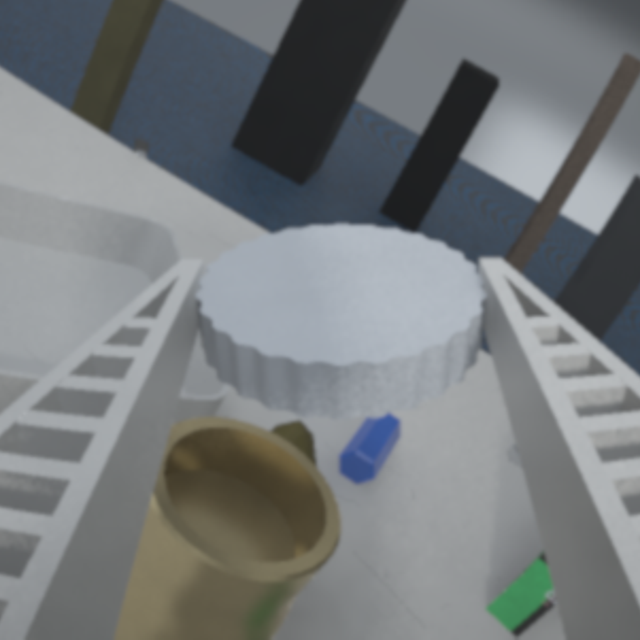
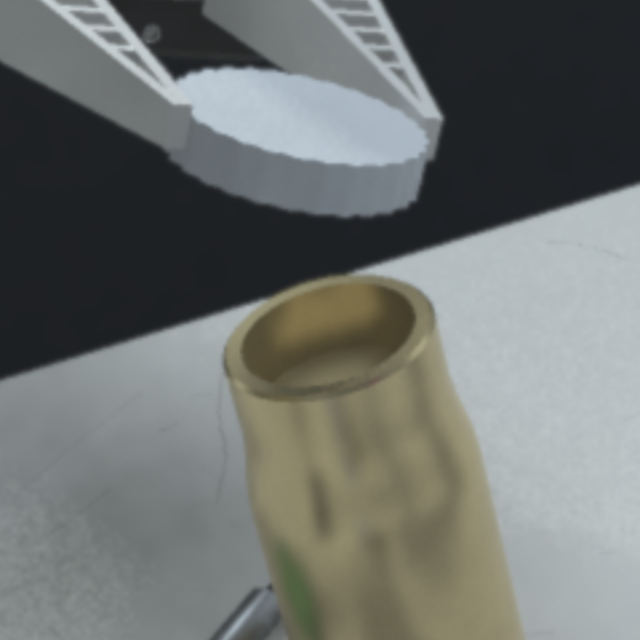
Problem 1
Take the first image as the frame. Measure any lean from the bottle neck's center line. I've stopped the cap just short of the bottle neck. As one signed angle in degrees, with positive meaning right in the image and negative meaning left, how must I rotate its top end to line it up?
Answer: 26°

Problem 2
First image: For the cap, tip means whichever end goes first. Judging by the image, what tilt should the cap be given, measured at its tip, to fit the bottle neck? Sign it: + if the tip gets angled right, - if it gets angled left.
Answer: -26°

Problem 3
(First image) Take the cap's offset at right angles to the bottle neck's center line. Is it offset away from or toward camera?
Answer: Away
